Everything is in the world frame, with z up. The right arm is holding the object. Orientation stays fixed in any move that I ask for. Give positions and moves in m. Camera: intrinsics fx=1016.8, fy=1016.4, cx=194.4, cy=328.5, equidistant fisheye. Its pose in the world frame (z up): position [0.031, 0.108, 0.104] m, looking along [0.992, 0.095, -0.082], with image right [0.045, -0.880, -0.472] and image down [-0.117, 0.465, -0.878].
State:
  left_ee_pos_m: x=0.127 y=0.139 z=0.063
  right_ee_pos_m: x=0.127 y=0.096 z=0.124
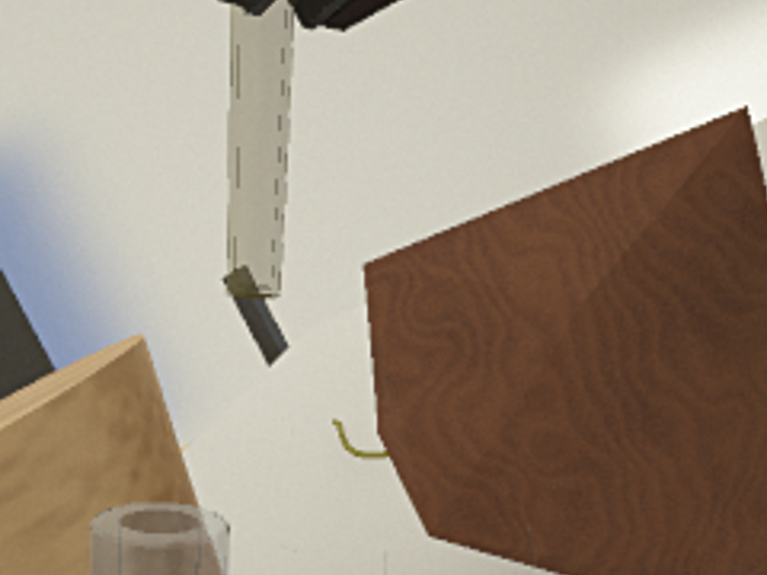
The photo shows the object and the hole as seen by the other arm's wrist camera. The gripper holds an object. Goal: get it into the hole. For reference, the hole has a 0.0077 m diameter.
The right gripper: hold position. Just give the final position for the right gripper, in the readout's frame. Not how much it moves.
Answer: x=0.127 y=0.096 z=0.124
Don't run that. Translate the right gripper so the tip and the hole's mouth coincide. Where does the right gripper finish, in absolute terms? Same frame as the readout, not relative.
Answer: x=0.124 y=0.114 z=0.109
